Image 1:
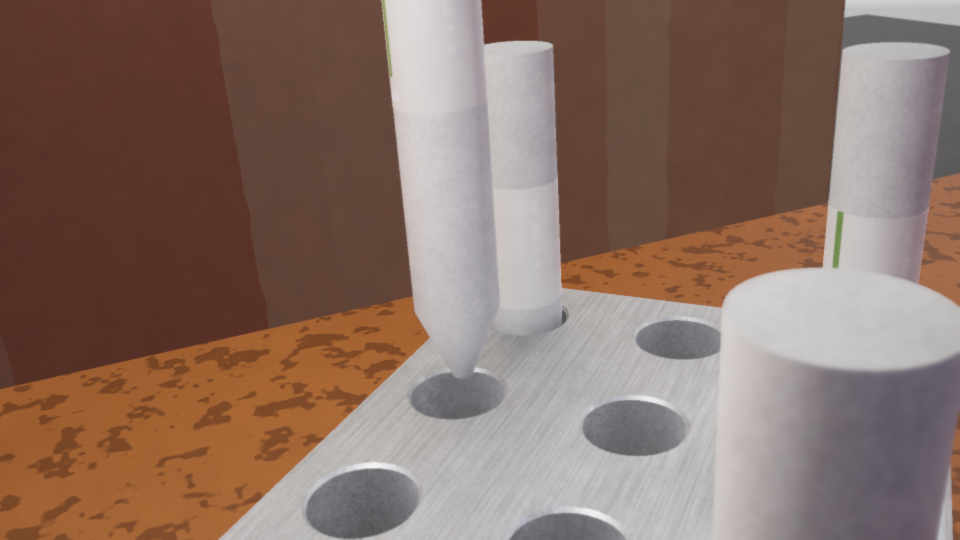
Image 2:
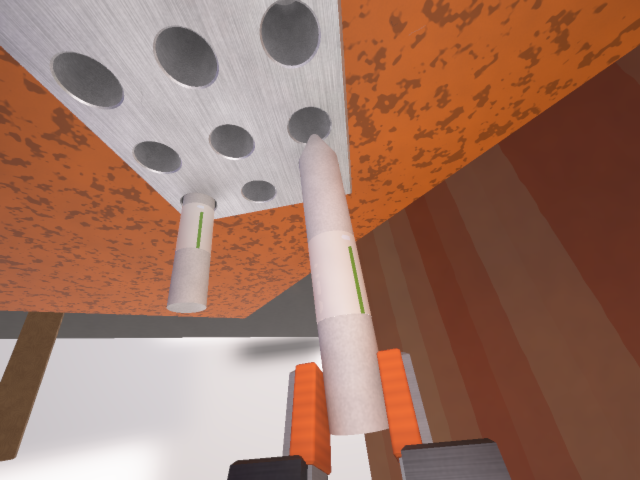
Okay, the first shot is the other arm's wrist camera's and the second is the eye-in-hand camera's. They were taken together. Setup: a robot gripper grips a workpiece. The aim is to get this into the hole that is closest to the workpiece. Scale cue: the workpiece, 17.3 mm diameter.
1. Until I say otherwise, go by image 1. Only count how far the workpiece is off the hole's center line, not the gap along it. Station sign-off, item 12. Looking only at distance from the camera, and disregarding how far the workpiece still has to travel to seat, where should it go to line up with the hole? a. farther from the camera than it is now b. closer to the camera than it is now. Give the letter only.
b
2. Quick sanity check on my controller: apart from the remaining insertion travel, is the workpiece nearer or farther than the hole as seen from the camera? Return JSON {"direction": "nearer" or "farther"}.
{"direction": "farther"}
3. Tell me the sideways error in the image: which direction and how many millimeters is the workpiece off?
Right, 1.4 mm
